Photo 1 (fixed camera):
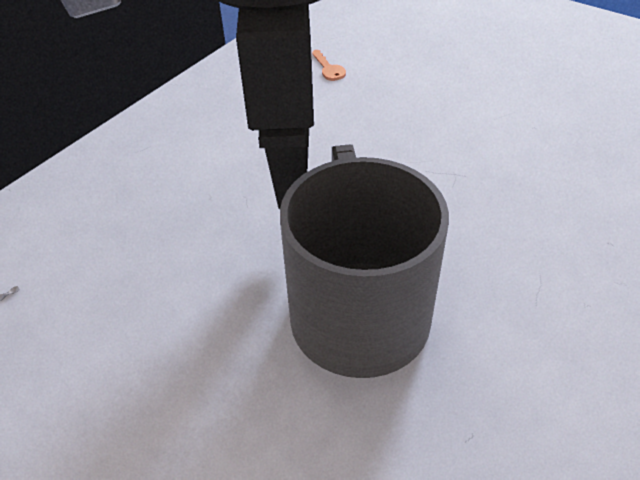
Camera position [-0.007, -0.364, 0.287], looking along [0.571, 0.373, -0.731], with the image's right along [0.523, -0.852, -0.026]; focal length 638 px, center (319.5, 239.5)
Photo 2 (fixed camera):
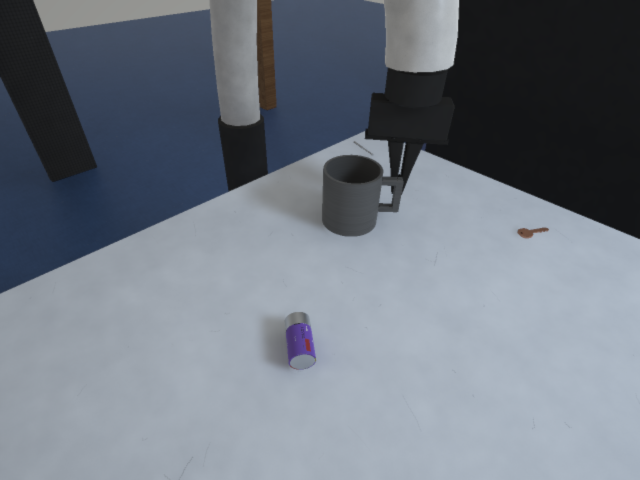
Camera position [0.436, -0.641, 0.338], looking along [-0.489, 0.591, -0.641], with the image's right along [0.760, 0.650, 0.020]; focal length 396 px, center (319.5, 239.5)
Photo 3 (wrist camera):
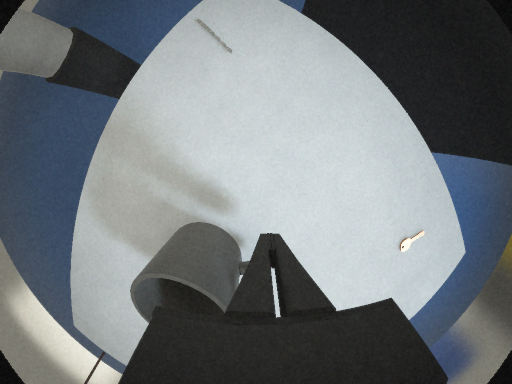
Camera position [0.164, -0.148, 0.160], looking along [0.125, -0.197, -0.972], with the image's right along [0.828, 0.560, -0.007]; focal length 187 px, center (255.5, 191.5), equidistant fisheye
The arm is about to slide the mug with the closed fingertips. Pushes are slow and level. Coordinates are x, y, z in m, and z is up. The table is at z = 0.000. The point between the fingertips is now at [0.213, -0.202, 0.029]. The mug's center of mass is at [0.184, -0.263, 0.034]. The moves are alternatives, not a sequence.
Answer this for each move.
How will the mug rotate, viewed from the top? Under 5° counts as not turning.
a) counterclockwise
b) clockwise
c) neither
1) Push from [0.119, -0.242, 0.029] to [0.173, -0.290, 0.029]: a
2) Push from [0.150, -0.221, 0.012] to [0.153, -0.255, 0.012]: a
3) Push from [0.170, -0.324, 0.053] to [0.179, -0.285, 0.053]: c
